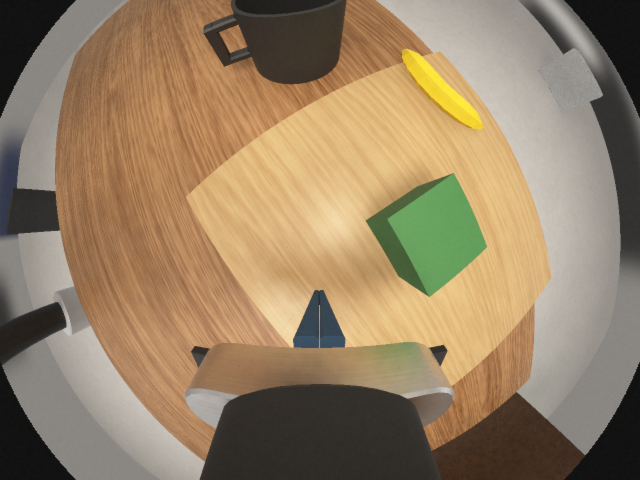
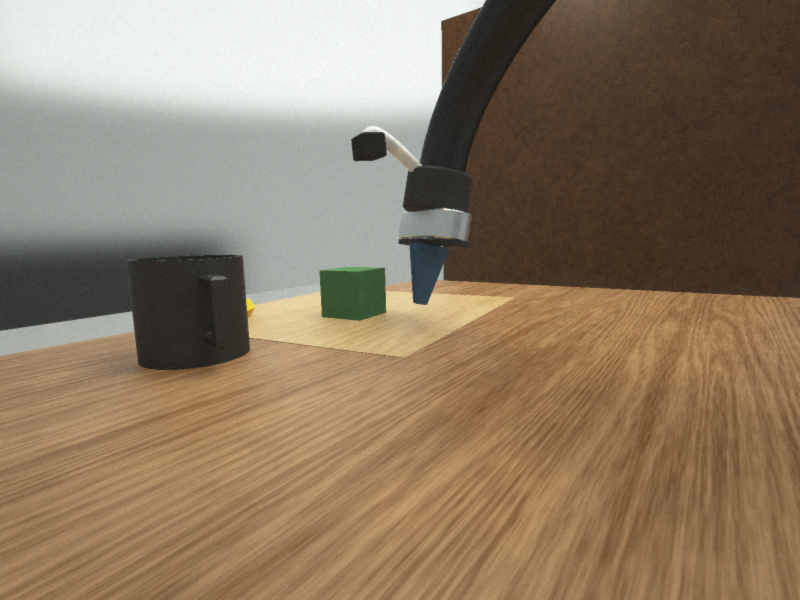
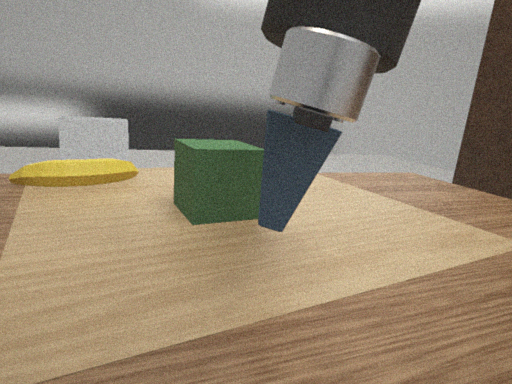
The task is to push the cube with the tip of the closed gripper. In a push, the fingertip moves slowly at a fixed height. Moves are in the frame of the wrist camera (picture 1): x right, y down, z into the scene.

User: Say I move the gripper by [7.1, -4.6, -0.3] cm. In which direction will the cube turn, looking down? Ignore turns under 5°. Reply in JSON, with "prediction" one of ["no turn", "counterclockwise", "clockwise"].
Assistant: {"prediction": "no turn"}

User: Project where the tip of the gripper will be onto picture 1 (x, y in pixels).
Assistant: [411, 237]

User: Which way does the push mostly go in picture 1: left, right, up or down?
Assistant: right

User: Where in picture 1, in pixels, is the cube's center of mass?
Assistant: [424, 232]

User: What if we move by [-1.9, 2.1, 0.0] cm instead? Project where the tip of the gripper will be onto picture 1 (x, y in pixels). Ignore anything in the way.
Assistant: [295, 323]

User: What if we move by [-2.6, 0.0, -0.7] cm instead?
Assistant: [284, 300]
